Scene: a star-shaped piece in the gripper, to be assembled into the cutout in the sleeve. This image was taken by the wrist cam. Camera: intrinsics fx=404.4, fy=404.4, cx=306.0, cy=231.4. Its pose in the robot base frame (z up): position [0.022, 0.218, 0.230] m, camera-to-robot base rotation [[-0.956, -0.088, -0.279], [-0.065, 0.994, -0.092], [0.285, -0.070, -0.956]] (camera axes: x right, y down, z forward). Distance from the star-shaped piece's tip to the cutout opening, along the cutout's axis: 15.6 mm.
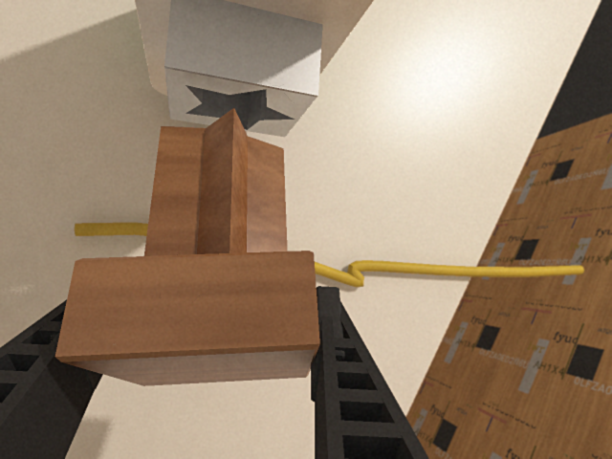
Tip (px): [222, 147]
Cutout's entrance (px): [236, 109]
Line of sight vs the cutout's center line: 69°
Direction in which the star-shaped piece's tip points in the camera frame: [-0.05, -0.90, 0.43]
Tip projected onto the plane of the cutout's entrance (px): [225, 104]
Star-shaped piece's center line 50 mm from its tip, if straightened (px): [209, 288]
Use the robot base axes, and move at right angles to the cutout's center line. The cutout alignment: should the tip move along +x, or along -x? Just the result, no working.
-x
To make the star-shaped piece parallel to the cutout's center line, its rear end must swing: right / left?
Left
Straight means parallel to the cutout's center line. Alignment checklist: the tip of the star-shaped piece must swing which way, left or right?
right
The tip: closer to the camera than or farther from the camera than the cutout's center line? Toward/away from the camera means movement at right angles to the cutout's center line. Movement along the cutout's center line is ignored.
Closer
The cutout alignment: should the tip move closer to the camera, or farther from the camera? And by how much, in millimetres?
Farther, 3.0 mm
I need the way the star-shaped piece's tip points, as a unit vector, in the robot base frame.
[0.01, -0.93, -0.37]
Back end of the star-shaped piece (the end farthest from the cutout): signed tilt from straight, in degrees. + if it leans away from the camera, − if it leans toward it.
-22°
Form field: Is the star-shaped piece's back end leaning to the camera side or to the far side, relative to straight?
The back end leans 22° to the camera side.
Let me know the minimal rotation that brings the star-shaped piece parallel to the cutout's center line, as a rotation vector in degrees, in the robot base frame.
[-22, 0, -1]
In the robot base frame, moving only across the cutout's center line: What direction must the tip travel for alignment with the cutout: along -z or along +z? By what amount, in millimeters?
-z, 2.7 mm
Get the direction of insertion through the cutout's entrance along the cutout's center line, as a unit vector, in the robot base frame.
[0.00, -1.00, 0.00]
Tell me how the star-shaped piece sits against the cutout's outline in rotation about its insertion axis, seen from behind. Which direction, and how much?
Counterclockwise, 14 degrees
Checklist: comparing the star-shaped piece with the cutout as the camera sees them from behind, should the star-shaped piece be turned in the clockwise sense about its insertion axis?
Yes
